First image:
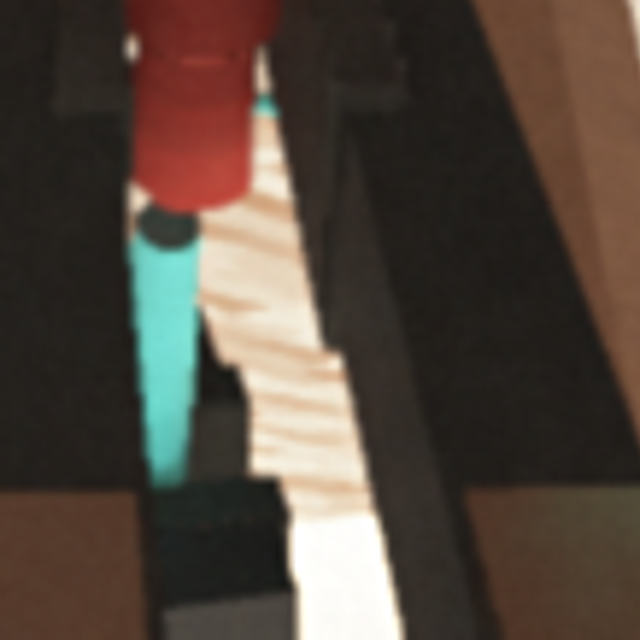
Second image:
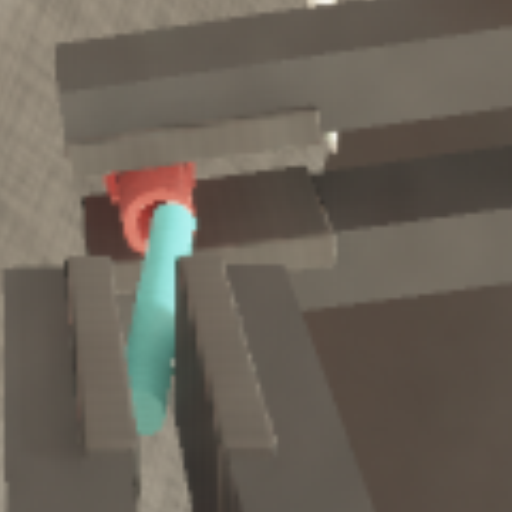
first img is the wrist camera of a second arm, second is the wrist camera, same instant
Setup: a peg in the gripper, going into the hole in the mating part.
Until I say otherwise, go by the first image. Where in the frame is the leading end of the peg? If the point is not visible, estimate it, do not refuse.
(169, 223)

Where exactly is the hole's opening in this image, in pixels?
(192, 171)

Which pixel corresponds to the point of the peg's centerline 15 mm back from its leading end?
(158, 367)

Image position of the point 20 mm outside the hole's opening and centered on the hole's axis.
(187, 405)

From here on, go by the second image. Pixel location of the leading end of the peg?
(173, 221)

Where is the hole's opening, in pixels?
(160, 223)

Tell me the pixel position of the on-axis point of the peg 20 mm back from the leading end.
(157, 310)

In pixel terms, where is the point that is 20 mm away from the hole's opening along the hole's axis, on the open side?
(179, 310)

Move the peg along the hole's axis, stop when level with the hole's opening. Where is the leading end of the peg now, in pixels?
(170, 209)

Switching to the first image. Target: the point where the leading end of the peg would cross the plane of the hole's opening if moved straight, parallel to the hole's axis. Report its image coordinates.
(169, 184)

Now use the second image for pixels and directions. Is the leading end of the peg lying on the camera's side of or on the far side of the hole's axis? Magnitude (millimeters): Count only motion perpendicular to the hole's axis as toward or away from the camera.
1.7 mm to the camera's side

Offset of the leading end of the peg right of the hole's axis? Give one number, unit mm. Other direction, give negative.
+1.6

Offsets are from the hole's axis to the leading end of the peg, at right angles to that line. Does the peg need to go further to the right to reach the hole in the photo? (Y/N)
N

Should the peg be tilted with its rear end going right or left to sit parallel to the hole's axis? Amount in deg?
11° right

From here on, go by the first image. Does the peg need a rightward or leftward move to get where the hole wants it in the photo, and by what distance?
Rightward, 1.7 mm

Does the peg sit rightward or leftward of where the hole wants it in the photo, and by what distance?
Leftward, 1.7 mm

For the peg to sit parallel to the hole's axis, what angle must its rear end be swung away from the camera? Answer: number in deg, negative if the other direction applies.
-11
